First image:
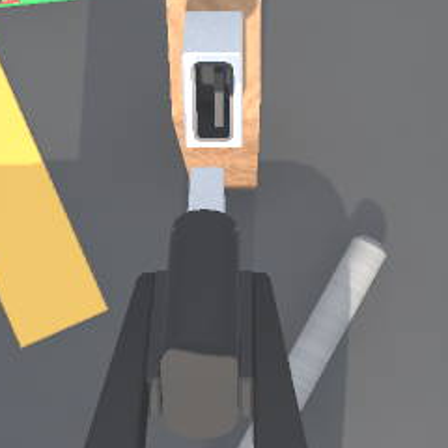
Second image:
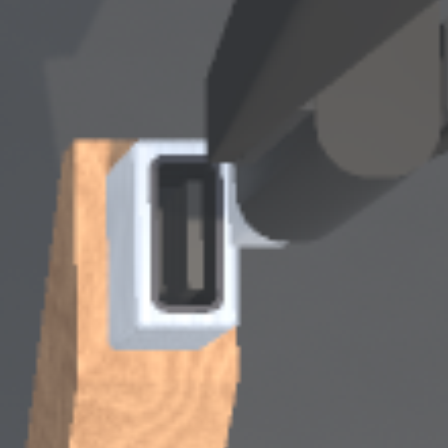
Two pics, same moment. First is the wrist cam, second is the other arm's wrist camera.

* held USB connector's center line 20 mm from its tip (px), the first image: (204, 295)
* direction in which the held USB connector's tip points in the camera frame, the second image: [-0.06, 0.01, 1.00]
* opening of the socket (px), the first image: (212, 102)
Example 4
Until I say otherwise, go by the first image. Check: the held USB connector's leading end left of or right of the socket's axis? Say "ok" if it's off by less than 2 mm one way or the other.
ok
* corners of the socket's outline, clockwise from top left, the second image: (156, 162), (214, 162), (217, 304), (158, 304)
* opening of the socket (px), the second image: (186, 233)
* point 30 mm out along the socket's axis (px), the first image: (207, 215)
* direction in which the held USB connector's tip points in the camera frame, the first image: [0.00, -0.66, 0.75]
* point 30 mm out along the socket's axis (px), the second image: (262, 167)
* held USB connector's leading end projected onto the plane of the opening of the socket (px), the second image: (186, 232)
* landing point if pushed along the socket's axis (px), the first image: (212, 102)
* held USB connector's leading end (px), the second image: (255, 172)
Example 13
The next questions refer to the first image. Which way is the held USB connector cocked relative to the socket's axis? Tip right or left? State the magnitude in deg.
0°
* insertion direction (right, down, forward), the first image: [0.00, -0.66, 0.75]
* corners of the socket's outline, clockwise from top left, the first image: (194, 66), (229, 66), (229, 137), (197, 137)
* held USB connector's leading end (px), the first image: (208, 203)
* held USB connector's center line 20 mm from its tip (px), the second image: (316, 119)
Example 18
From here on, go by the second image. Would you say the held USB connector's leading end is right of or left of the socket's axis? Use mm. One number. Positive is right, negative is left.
0
